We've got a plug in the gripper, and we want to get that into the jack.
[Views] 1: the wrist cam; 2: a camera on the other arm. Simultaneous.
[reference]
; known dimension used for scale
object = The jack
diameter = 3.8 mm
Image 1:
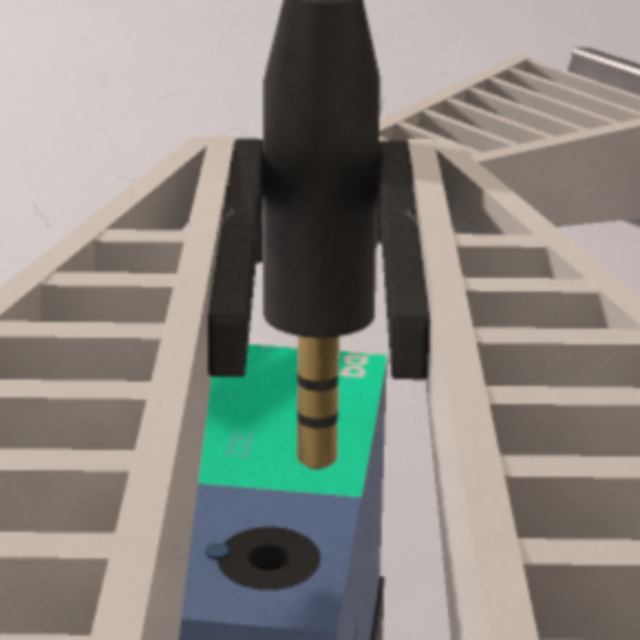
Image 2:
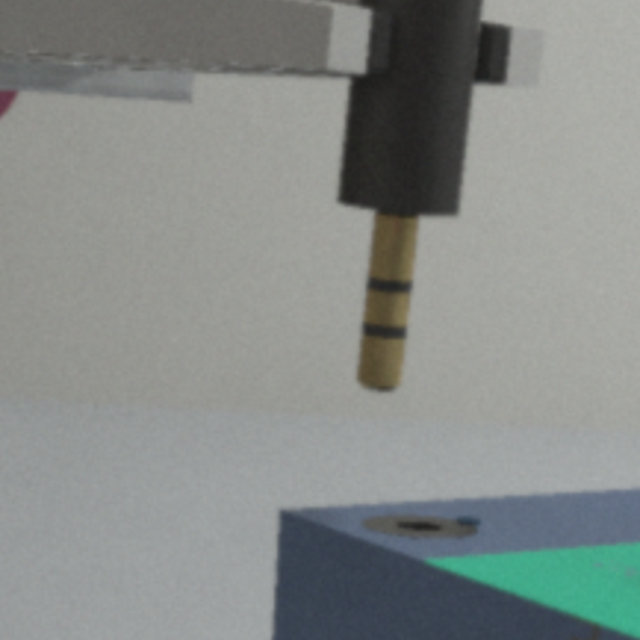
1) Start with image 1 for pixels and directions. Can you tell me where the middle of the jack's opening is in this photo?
[268, 557]

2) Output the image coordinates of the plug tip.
[317, 462]

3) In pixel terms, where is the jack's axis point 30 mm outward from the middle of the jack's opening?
[269, 257]

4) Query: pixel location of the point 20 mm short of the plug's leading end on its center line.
[319, 247]

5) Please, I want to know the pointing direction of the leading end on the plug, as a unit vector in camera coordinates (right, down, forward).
[-0.01, 0.94, 0.33]

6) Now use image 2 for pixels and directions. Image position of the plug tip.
[377, 388]

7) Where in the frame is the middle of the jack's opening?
[419, 526]

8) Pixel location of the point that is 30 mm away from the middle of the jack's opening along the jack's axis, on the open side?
[444, 143]

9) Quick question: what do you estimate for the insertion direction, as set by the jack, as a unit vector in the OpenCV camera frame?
[-0.06, 0.99, 0.10]

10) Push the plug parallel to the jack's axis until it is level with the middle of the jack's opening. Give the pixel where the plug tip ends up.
[369, 528]

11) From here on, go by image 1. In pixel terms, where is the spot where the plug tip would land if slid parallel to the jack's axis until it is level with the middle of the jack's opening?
[315, 566]

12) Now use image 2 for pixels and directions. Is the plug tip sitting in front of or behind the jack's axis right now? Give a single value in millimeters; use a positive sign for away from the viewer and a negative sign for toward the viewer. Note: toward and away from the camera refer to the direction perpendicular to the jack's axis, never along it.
-2

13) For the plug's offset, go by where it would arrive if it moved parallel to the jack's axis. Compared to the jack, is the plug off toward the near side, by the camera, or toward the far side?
Toward the near side, 2 mm.

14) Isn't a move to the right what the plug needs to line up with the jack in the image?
Yes

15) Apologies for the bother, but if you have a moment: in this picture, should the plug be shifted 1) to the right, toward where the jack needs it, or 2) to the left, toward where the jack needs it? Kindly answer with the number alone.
1

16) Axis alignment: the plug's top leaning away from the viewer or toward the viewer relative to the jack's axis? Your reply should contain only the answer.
toward

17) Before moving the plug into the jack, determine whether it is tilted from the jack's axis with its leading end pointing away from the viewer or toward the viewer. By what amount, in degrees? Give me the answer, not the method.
3 degrees away

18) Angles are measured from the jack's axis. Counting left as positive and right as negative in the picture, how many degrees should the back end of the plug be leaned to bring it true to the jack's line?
3°

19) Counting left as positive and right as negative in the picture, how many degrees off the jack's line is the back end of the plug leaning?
-3°

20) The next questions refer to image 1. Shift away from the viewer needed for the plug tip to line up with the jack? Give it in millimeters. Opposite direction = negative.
1

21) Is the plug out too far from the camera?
No
